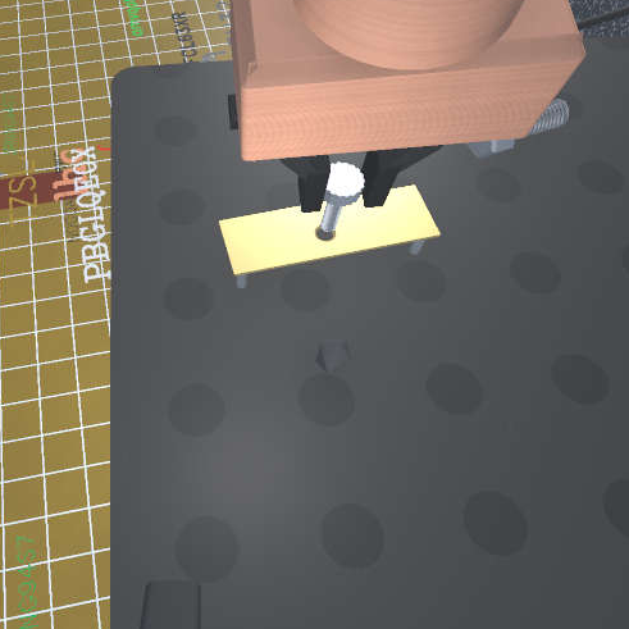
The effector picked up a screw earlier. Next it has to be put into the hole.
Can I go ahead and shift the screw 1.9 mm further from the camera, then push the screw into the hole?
Not yet. That move goes the wrong way. Swing the screw's top 2.4 degrees further from the camera, pivoting on its leading end. Move the screw 1.9 mm nearer to the camera. Then push it straight in.
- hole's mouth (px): (325, 233)
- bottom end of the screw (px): (328, 225)
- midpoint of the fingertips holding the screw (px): (340, 192)
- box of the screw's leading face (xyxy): [320, 219, 336, 232]
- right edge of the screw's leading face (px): (335, 227)
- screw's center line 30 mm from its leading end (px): (340, 185)
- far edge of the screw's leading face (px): (329, 219)
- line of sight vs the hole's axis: 39.1 degrees
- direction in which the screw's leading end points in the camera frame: [-0.01, 0.43, 0.90]
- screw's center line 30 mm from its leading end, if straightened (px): (339, 182)
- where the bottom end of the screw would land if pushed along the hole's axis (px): (326, 230)
